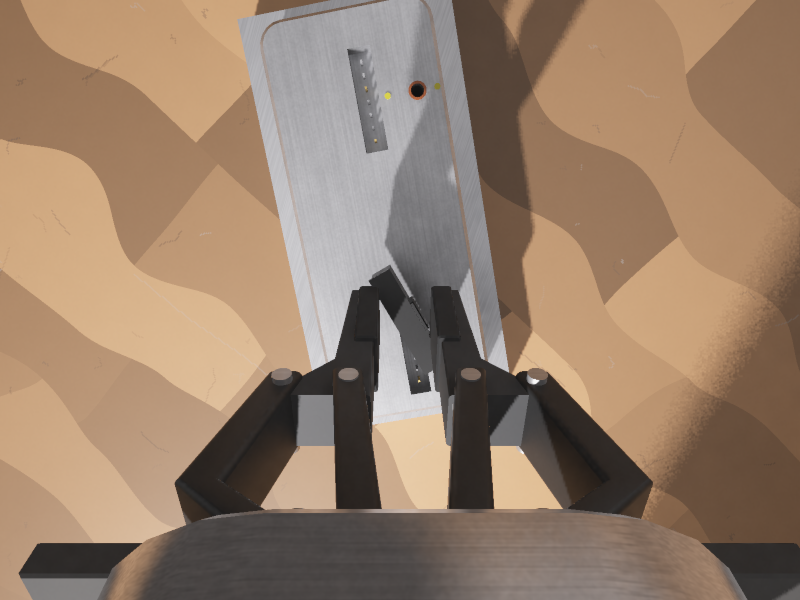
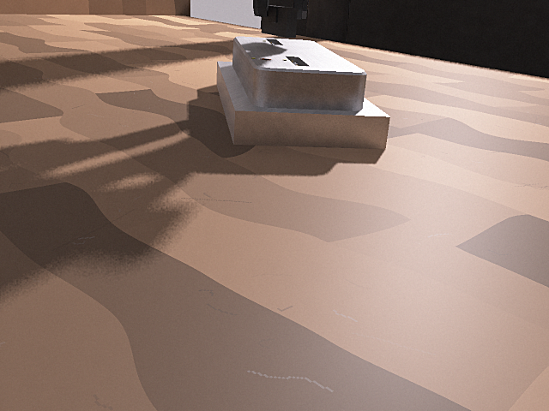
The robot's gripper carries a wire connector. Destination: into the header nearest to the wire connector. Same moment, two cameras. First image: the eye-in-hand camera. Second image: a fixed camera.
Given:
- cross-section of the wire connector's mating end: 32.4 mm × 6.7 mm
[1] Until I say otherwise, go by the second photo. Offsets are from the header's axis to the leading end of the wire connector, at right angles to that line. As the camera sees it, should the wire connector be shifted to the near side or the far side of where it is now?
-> the far side
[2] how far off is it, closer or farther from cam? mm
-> closer, 14.2 mm
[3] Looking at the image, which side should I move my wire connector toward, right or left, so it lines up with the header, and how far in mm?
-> Left, 2.1 mm
